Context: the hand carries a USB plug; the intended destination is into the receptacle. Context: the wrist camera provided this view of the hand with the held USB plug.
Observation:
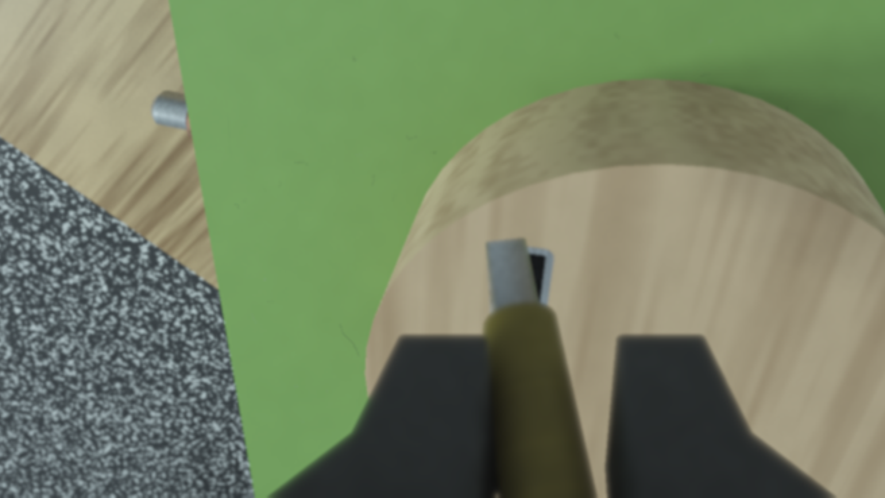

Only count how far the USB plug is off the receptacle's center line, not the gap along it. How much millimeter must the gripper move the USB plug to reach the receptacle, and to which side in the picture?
3 mm to the right

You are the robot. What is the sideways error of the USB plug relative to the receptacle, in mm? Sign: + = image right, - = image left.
-3 mm

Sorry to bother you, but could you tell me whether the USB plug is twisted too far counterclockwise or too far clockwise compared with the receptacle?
Counterclockwise

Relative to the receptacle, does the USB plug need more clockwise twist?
Yes.

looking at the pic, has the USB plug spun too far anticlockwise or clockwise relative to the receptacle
anticlockwise

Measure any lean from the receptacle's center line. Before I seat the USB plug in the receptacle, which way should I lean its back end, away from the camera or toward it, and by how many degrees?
Toward the camera, by 4 degrees.

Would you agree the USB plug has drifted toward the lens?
Yes

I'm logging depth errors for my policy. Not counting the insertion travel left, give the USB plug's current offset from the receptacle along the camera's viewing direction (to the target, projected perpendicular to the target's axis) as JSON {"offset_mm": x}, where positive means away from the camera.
{"offset_mm": -17}

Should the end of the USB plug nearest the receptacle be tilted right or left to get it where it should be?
right

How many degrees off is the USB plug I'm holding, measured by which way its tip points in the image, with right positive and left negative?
-14°
